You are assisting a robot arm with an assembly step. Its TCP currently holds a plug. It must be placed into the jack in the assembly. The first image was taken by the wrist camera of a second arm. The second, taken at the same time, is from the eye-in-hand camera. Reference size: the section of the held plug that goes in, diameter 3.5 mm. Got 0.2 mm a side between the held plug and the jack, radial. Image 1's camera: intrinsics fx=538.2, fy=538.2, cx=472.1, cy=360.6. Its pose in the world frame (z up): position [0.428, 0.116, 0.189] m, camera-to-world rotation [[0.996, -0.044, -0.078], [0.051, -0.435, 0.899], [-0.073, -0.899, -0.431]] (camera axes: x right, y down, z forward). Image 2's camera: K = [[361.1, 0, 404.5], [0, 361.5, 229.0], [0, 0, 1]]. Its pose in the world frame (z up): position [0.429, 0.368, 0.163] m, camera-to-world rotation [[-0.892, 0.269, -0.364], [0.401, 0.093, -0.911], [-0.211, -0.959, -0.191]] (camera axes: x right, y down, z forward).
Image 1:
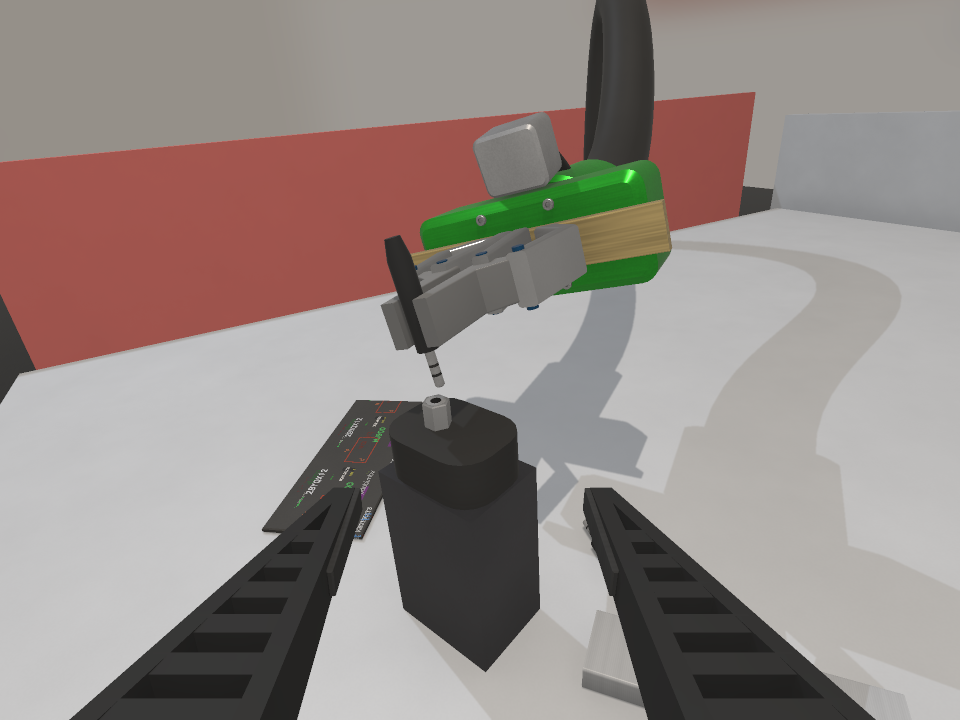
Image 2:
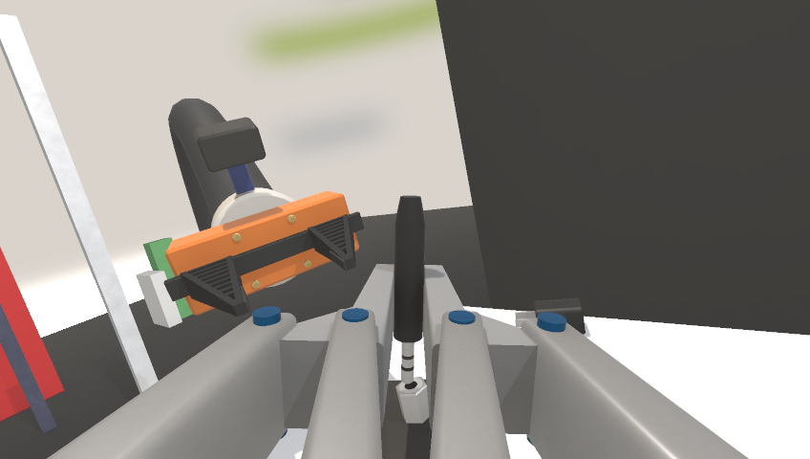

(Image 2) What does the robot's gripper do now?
Tilt the plug's top 13° to the left, pivoting on its tip. Move the plug 0.7 mm to the right and 3.5 mm further from the camera. Then guide it straight in.
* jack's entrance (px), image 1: (435, 400)
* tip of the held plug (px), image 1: (440, 385)
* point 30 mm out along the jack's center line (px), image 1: (426, 319)
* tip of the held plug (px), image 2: (407, 381)
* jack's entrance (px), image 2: (410, 385)
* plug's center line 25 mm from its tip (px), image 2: (408, 298)
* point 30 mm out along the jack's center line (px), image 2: (388, 291)
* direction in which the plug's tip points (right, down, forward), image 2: [-0.01, 0.98, 0.19]
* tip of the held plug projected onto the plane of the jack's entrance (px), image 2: (410, 393)
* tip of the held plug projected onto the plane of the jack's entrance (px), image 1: (441, 395)
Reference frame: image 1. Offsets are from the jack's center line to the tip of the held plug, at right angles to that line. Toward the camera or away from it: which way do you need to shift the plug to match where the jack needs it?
Toward
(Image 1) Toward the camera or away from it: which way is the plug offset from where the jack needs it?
Away
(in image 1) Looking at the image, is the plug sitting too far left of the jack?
No
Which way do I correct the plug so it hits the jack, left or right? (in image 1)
left
